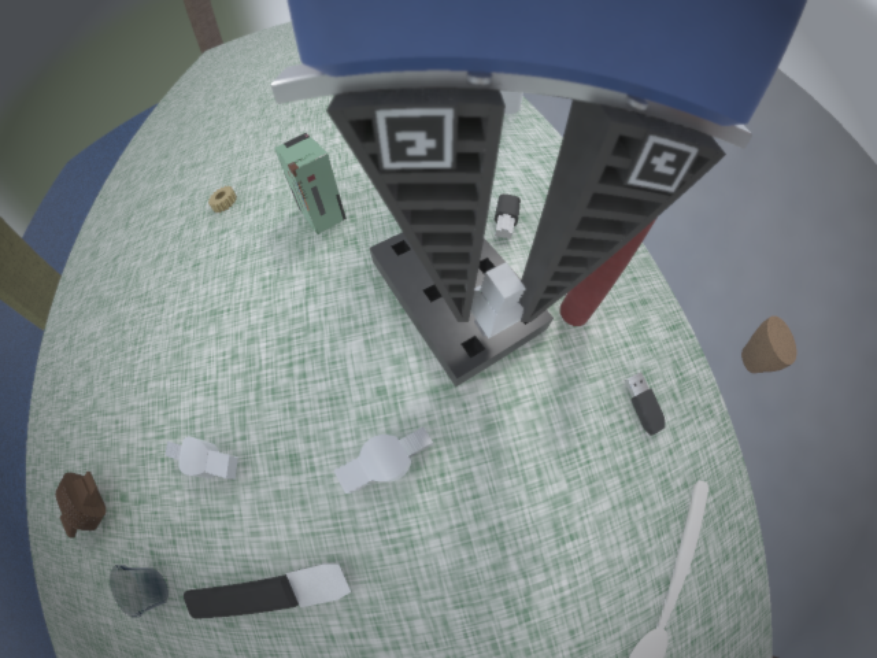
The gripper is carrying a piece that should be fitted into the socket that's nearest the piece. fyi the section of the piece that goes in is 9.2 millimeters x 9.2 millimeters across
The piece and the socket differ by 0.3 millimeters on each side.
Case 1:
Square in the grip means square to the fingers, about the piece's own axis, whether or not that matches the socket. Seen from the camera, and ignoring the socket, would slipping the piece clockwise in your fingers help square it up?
Yes
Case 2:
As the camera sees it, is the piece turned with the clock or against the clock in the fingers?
against
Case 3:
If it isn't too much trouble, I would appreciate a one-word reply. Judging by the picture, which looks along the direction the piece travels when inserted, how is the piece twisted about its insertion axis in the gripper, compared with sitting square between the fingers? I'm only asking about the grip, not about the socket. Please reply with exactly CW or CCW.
CCW
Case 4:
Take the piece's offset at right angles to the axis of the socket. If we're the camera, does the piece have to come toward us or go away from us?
toward us
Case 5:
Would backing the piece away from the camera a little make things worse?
Yes
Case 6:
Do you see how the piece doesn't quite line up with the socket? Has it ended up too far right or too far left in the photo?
It's ended up too far right.
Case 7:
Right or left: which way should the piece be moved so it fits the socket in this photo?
left
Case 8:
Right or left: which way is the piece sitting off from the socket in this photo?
right
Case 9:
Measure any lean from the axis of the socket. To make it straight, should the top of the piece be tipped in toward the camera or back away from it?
It should be tipped 6 degrees back away from the camera.
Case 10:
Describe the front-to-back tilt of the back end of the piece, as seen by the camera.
Leaning toward the camera
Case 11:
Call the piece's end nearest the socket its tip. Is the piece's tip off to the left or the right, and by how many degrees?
The left, 3°
